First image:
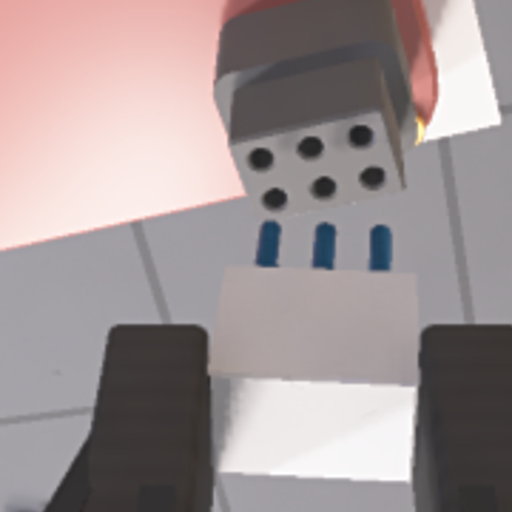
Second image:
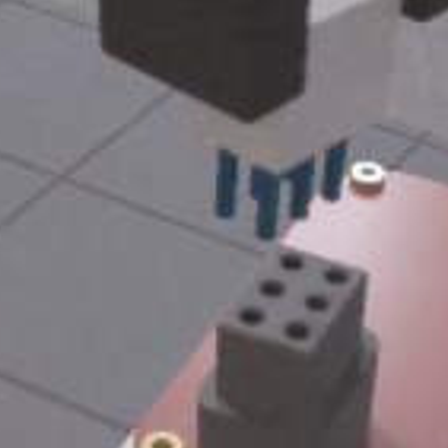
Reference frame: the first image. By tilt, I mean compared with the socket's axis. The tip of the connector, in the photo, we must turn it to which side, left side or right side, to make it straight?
left
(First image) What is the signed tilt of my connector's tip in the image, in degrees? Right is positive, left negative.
4°
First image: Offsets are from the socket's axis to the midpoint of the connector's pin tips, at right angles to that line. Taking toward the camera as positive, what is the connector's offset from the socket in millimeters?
-2.3 mm
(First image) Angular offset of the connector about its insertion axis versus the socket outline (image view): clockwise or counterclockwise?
clockwise
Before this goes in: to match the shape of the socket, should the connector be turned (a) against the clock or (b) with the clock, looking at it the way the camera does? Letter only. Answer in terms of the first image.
a
